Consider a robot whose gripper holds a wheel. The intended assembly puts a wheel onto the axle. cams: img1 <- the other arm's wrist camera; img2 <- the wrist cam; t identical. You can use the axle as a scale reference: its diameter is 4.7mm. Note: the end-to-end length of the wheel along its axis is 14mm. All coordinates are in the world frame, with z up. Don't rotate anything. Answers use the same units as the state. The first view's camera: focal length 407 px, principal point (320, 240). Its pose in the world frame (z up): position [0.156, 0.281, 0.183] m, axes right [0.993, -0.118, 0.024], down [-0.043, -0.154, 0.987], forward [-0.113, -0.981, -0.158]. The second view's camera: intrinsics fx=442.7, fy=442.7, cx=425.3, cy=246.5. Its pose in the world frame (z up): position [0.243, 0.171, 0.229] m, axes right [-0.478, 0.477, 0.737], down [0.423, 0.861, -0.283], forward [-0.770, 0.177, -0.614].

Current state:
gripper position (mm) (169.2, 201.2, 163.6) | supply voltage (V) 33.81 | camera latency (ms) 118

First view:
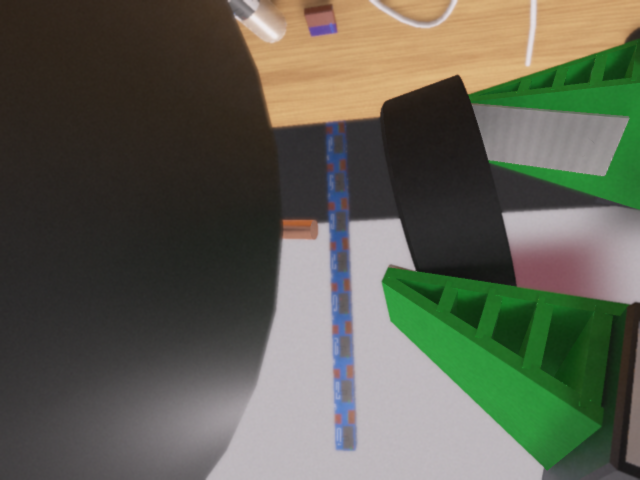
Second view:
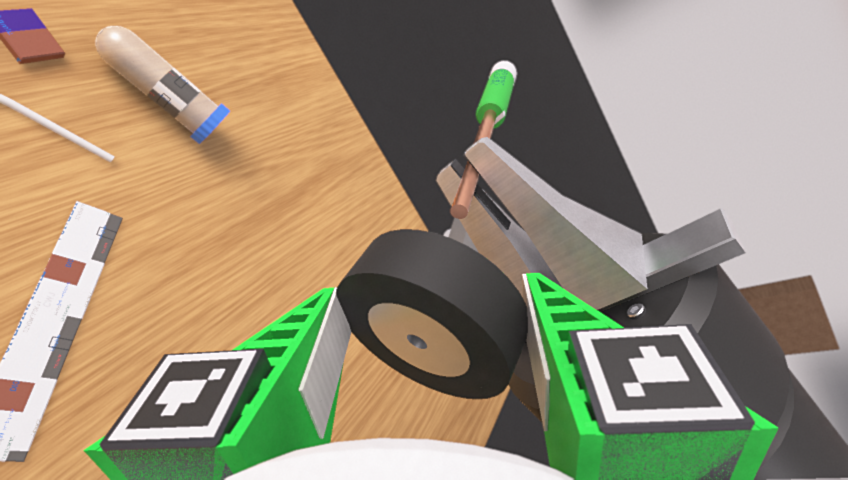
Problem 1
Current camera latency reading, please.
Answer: 118 ms

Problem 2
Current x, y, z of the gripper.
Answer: (169.2, 201.2, 163.6)
